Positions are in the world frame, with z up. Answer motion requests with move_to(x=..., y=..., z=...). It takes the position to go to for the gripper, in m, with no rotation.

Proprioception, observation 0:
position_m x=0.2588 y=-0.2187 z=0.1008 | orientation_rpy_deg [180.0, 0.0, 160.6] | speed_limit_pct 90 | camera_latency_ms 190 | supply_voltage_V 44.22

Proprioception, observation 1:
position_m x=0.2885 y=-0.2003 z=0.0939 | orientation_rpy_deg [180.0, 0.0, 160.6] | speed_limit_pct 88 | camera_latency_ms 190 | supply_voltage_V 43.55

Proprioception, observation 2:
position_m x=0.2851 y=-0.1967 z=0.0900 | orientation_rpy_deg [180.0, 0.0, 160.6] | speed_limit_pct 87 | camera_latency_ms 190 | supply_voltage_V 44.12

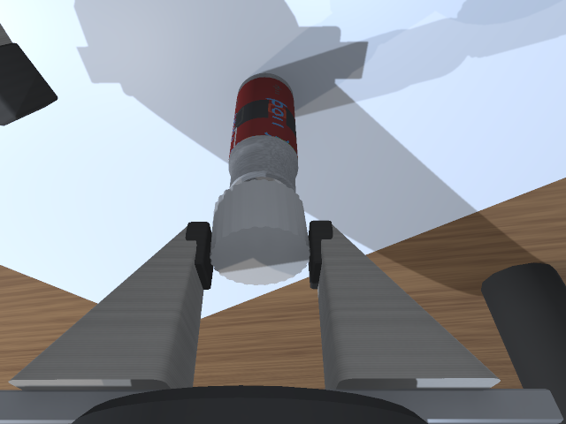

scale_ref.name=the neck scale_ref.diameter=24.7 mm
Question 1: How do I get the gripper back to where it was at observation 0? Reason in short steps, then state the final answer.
Now at x=0.2851 y=-0.1967 z=0.0900
Move by x=-0.0263 y=-0.0220 z=0.0108
x: 0.2851 - 0.0263 = 0.2588
y: -0.1967 - 0.0220 = -0.2187
z: 0.0900 + 0.0108 = 0.1008
Final answer: move_to(x=0.2588, y=-0.2187, z=0.1008)

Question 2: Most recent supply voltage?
44.12 V

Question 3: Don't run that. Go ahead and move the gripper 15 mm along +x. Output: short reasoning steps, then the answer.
Now at x=0.2851 y=-0.1967 z=0.0900
Move by x=0.0150 y=0.0000 z=0.0000
x: 0.2851 + 0.0150 = 0.3001
y: -0.1967 + 0.0000 = -0.1967
z: 0.0900 + 0.0000 = 0.0900
Final answer: move_to(x=0.3001, y=-0.1967, z=0.0900)
